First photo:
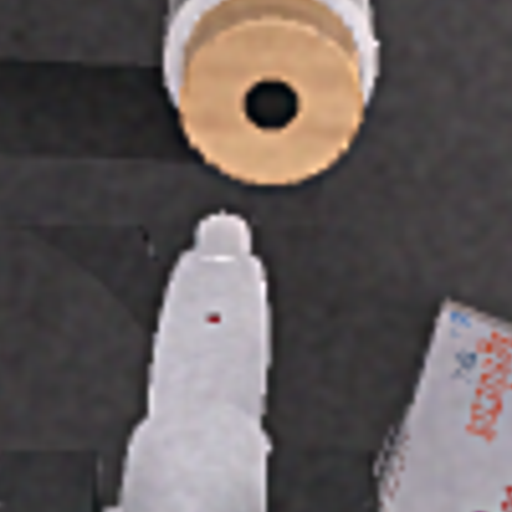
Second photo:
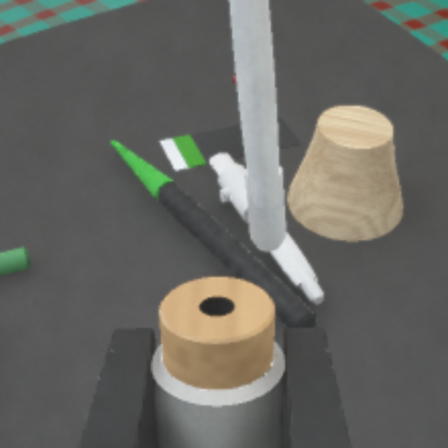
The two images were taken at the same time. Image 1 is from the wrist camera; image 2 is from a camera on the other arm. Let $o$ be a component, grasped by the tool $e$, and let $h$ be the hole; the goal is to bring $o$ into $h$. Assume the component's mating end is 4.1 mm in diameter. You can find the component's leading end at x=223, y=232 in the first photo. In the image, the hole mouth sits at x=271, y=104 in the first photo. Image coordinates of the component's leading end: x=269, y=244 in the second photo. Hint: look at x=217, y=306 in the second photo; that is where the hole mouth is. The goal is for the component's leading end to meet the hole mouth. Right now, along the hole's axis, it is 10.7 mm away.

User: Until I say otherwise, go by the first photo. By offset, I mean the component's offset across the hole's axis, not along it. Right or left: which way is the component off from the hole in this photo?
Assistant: It's off to the left.

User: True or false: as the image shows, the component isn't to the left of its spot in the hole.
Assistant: False

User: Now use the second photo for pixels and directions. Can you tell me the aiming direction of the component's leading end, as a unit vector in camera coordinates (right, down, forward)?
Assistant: [0.08, 0.71, 0.70]

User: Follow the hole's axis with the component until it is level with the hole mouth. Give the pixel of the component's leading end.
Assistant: x=267, y=320

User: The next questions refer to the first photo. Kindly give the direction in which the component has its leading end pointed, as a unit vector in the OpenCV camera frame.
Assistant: [0.03, -0.57, 0.82]

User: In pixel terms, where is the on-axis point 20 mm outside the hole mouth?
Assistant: x=274, y=217

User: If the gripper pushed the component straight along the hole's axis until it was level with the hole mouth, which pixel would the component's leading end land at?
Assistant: x=224, y=172

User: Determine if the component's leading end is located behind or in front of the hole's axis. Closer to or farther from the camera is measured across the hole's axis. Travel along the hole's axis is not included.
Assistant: behind

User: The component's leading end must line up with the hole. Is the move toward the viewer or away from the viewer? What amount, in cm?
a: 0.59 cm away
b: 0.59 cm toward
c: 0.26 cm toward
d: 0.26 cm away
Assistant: b

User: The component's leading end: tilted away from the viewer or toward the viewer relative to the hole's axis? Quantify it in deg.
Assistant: away, 5°

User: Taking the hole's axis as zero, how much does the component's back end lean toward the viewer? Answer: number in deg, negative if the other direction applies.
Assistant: 5

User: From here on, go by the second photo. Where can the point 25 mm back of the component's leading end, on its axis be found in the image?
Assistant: x=252, y=36

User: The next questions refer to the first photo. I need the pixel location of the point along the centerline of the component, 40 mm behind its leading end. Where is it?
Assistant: x=197, y=484

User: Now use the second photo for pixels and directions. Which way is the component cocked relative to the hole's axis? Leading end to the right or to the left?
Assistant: right
